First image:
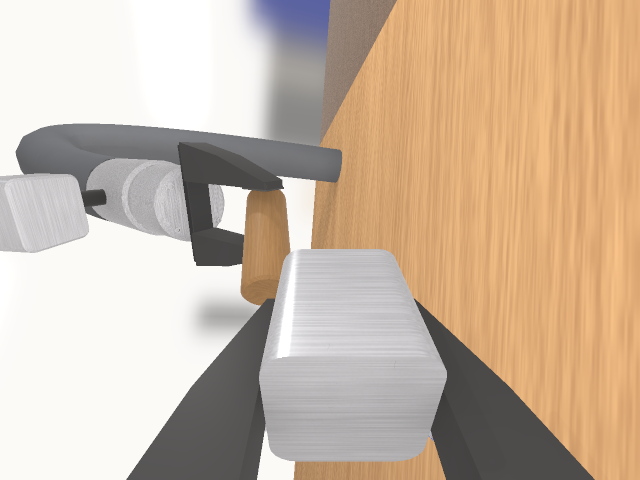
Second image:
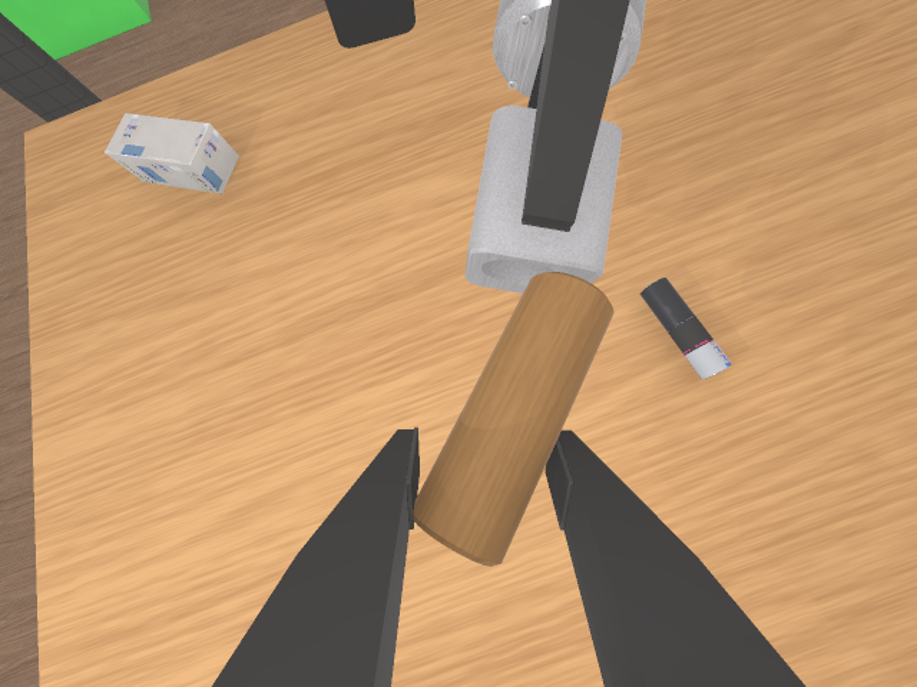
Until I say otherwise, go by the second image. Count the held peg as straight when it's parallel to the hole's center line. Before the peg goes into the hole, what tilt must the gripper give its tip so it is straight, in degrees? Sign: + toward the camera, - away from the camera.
+11°
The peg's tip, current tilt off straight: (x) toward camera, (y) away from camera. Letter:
y
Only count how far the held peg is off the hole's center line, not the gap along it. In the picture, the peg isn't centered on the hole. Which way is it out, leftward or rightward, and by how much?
Rightward, 19 mm
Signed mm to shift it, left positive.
19 mm
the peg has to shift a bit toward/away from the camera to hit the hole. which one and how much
away, 28 mm
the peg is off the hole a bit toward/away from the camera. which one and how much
toward, 28 mm
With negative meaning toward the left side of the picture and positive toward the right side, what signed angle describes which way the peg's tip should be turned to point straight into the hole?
-16°
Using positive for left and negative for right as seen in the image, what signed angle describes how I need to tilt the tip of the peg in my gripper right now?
16°
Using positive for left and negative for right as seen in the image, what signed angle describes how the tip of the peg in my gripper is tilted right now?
-16°
